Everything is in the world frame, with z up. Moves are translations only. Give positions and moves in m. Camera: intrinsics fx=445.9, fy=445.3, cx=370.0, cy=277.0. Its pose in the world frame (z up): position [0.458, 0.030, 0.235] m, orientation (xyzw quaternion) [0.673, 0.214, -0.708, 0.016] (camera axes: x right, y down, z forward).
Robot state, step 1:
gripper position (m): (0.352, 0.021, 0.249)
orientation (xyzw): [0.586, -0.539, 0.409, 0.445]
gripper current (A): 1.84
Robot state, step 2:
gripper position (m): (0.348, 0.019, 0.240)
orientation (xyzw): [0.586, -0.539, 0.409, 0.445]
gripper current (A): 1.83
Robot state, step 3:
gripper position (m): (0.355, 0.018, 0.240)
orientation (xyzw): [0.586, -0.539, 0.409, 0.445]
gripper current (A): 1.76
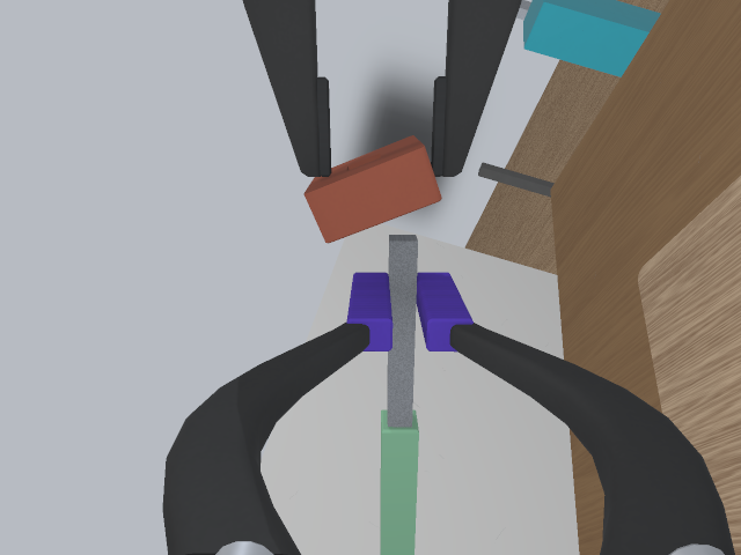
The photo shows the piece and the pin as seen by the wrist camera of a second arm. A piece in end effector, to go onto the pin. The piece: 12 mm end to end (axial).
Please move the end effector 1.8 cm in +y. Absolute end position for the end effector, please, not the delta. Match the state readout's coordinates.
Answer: (0.355, 0.036, 0.240)
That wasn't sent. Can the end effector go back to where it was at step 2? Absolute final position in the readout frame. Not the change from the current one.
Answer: (0.348, 0.019, 0.240)
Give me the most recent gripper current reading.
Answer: 1.76 A
